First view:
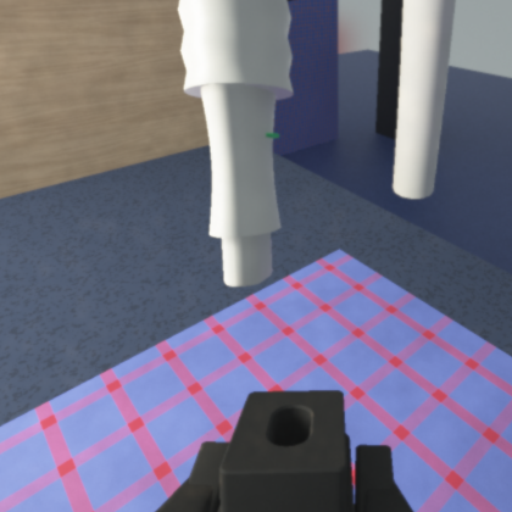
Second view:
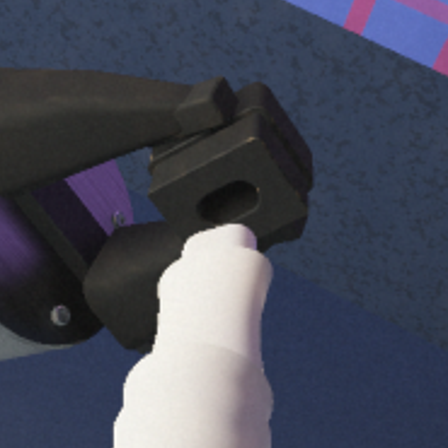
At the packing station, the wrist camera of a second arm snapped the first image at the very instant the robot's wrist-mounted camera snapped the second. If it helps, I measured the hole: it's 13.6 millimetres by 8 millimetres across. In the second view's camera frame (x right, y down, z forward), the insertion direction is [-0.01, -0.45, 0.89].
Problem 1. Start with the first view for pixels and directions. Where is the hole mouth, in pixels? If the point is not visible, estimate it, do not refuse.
[290, 423]
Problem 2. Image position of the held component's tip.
[249, 278]
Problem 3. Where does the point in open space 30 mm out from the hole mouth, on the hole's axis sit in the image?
[288, 277]
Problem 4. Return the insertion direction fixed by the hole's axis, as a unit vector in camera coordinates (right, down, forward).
[0.00, 0.99, 0.13]
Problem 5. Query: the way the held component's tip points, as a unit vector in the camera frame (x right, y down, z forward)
[0.01, 0.99, 0.14]
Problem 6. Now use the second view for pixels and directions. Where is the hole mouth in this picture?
[228, 203]
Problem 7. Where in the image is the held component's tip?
[220, 244]
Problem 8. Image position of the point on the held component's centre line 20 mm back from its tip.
[209, 320]
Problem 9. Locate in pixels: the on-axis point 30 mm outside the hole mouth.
[220, 295]
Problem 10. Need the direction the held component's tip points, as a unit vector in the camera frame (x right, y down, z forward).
[0.01, -0.44, 0.90]
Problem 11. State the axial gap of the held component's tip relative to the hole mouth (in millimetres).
28.5
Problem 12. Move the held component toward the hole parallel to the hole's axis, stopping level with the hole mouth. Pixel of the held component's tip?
[228, 162]
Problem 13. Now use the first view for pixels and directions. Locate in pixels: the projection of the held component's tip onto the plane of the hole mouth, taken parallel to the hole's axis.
[252, 410]
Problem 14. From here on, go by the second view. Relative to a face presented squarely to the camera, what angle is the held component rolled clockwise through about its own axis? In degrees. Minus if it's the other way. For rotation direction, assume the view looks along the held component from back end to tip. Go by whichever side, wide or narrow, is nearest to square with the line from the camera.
-28
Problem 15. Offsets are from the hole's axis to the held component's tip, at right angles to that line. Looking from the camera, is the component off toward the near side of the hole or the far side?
Near side
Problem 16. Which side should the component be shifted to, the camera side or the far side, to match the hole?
The far side, 10.0 mm.
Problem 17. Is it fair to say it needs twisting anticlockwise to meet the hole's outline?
Yes
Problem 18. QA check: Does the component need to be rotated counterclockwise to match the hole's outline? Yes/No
Yes
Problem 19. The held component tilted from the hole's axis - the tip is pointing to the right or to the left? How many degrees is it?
1° right
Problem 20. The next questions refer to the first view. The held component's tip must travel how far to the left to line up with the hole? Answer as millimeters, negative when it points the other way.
-7.6
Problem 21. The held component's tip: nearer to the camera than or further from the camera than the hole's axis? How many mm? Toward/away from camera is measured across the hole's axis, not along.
6.6 mm further
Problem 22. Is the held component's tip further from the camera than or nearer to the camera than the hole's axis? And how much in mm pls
6.6 mm further
